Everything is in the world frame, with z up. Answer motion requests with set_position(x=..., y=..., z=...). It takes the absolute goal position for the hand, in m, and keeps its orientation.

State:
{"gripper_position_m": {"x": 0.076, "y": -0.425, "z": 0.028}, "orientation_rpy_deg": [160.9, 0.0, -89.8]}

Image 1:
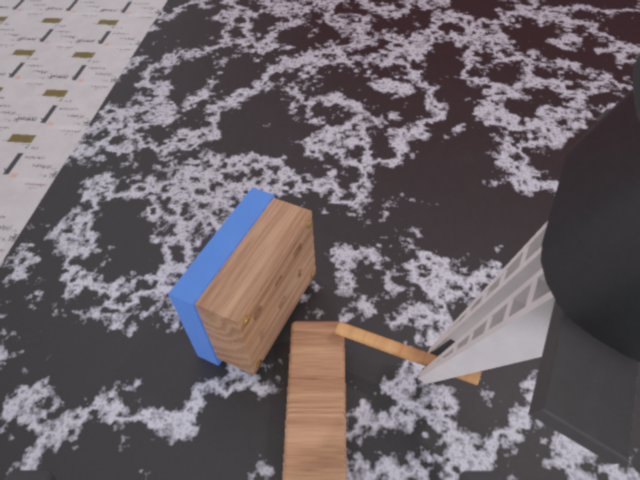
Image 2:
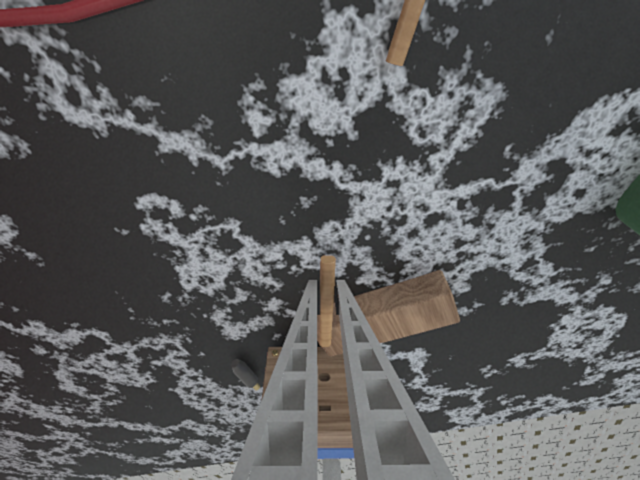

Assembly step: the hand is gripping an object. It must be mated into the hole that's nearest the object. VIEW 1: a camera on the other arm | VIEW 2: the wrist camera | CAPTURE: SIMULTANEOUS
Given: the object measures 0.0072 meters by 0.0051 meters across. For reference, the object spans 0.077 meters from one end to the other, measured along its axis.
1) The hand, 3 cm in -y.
set_position(x=0.076, y=-0.455, z=0.028)
